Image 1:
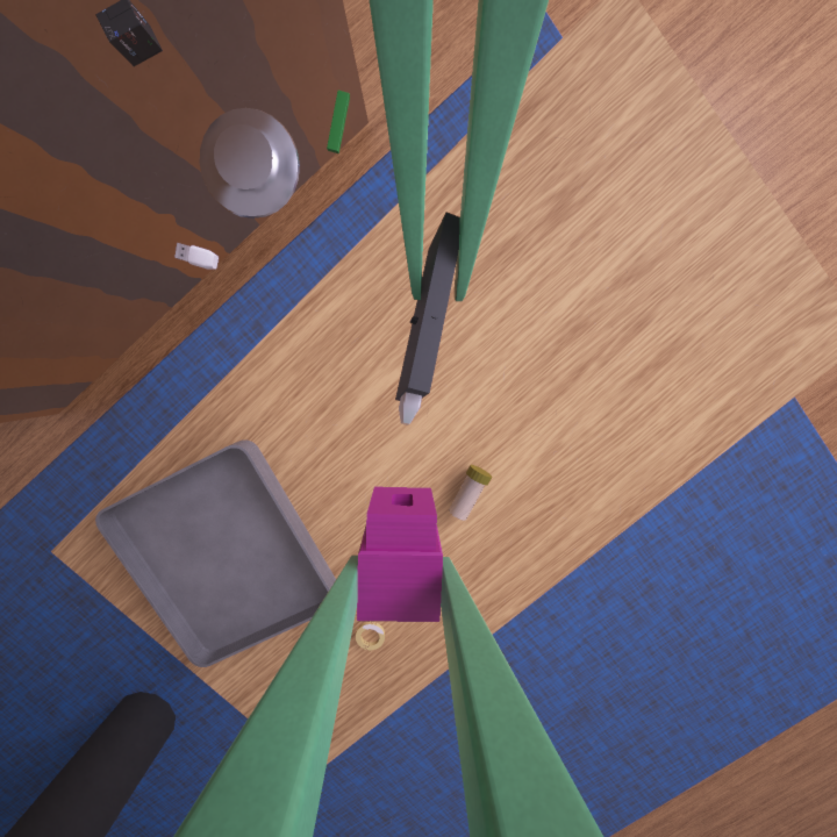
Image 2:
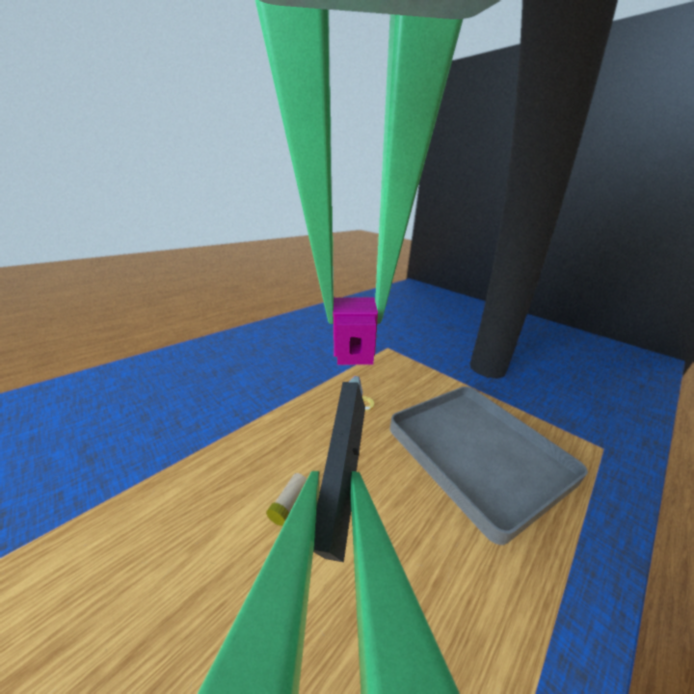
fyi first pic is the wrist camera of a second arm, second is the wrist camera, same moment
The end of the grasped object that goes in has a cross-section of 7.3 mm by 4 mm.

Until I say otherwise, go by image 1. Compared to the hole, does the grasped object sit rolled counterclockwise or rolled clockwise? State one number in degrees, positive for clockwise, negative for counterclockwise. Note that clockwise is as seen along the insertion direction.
-11
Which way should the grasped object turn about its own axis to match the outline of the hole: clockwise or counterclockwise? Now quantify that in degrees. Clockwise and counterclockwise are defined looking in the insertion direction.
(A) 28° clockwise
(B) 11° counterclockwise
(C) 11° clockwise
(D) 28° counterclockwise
C
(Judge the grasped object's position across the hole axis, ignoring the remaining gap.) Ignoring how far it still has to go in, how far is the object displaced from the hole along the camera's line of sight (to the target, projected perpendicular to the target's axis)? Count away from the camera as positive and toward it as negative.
+2.4 mm
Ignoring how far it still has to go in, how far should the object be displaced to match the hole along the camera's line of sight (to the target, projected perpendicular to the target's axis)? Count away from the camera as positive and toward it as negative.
-2.4 mm
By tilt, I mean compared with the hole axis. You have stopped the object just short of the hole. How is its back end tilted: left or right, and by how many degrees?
Right, 10°
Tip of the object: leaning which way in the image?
Left
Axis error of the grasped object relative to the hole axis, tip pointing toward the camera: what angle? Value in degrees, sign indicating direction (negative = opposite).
+18
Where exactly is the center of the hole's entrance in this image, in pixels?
[402, 499]
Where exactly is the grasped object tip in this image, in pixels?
[405, 424]
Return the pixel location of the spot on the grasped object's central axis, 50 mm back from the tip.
[444, 240]
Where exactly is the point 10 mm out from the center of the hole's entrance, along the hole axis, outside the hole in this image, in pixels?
[403, 458]
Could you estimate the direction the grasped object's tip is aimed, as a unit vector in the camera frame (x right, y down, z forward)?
[-0.20, 0.96, -0.18]
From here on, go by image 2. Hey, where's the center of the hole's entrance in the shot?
[355, 345]
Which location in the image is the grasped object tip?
[357, 378]
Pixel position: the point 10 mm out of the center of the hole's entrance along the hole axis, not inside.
[356, 360]
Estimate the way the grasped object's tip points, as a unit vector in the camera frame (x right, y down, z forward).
[0.16, -0.75, 0.64]
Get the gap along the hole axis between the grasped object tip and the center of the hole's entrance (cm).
1.78 cm
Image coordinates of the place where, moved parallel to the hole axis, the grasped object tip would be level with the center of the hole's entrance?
[355, 351]
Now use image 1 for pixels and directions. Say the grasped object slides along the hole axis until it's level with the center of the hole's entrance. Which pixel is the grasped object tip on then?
[402, 495]
